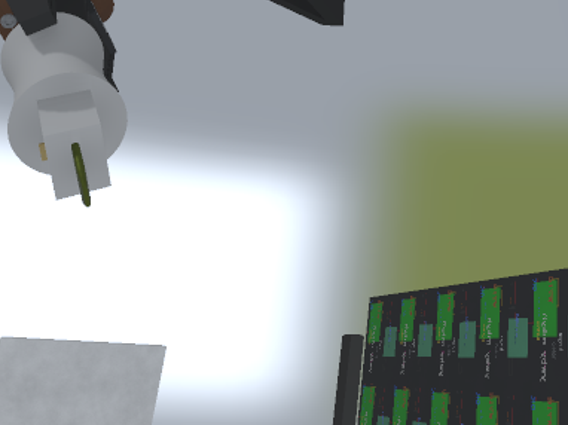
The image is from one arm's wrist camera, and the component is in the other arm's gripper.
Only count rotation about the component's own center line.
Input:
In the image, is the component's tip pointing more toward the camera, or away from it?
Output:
Toward
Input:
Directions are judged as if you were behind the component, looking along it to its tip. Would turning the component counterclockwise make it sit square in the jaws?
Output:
No
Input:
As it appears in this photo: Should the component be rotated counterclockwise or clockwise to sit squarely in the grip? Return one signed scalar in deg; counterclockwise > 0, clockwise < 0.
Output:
15
